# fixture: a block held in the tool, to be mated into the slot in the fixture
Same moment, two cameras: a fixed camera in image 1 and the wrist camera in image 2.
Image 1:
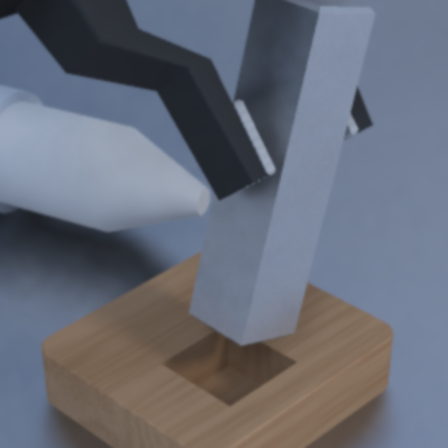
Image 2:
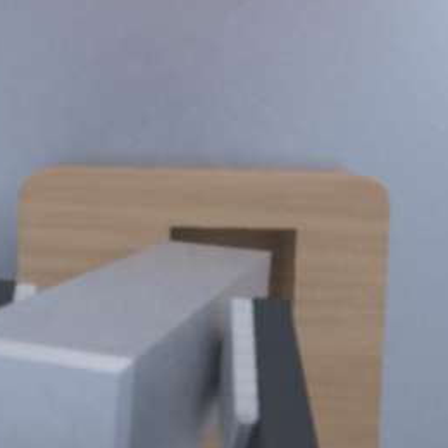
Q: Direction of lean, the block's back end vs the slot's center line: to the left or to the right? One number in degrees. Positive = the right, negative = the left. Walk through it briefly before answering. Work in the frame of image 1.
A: Leading end at x=240, y=326
50 mm back along its center line: x=295, y=89
If it were straight, that would be at x=241, y=104
The difference has a component of 55.4 px to the right
At about 5.43 px/mm, that's 55.4 / 5.43 = 10.2 mm
Its back end leans asin(10.2 / 50) = 12° that way, so its leading end points to the left
Answer: 12

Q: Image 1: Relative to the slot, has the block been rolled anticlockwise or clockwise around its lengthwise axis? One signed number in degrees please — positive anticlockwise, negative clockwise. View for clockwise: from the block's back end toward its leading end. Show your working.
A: Across its leading end, its midline runs from x=218, y=312 to x=264, y=341
Matched to the slot, that would run from x=216, y=313 to x=265, y=340
So it's rolled about 3° clockwise
Answer: -3

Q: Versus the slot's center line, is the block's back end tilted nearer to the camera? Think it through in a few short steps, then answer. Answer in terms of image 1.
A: If it were straight, the block would be seen about 54° from end-on
It's seen about 67° from end-on
Its back end leans 67 - 54 = 13° further from the camera, so its leading end points nearer to the camera
Answer: No

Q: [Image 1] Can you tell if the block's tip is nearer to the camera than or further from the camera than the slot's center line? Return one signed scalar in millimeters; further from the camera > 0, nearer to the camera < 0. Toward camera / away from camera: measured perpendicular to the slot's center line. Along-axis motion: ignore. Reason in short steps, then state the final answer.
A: Leading end at x=240, y=326, slot at x=229, y=363
Gap along the axis ≈ 7.8 mm
Pushed straight in, it lands at x=240, y=356
Its miss has a component of 6.1 px further from the camera
Scale that way ≈ 2.93 px/mm
Offset = 6.1 / 2.93 = 2.1 mm
Answer: 2.1
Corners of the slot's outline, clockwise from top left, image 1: x=161, y=363, x=228, y=322, x=297, y=362, x=230, y=406
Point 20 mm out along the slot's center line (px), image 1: x=228, y=283
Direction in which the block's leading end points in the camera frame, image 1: [-0.18, 0.88, 0.43]
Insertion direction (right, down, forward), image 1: [0.04, 0.79, 0.61]
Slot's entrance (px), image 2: x=231, y=290
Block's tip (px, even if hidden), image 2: x=215, y=297
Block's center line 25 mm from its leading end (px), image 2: x=171, y=332
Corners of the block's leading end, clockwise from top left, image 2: x=174, y=246, x=265, y=256, x=257, y=348, x=167, y=336
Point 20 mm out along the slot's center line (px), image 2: x=246, y=316
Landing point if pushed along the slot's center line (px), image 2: x=211, y=288

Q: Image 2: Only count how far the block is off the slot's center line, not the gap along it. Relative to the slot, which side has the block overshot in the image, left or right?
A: Left

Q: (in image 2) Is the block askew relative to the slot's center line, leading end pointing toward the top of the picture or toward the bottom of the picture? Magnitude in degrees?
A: 0°
